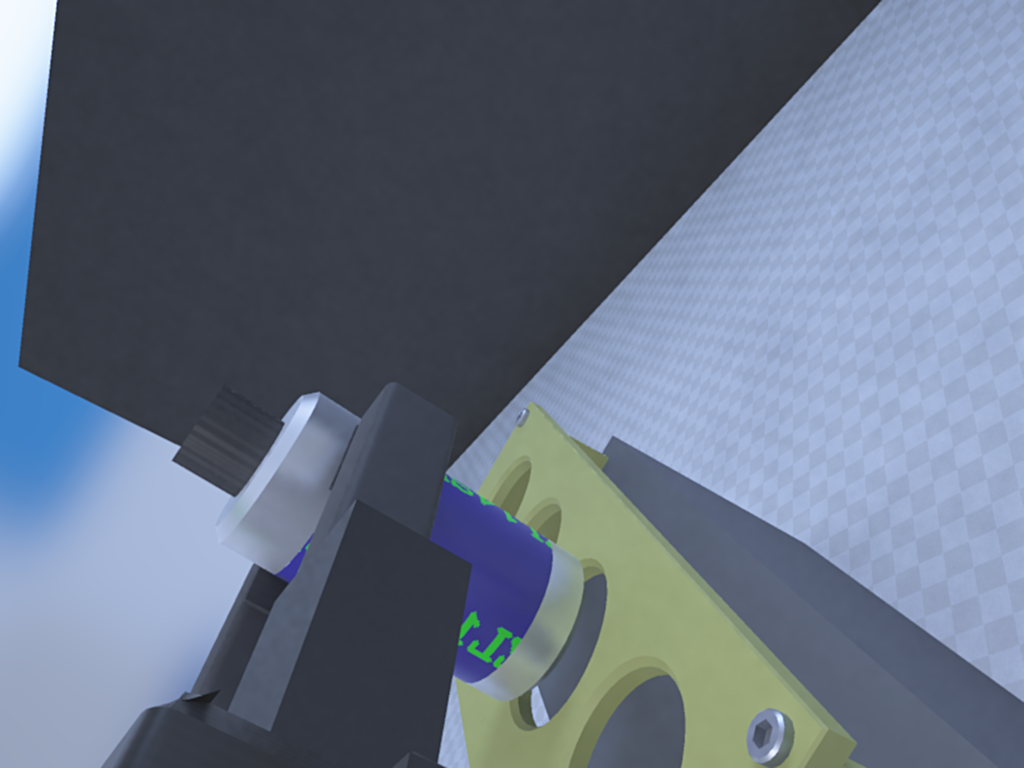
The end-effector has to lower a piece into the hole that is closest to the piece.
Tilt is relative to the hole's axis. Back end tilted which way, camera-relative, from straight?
Toward the camera.

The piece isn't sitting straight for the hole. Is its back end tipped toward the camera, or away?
Toward

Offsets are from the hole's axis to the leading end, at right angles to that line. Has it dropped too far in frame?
No

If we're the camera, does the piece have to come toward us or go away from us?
toward us

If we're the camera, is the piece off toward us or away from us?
away from us

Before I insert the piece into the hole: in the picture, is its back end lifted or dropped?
Lifted
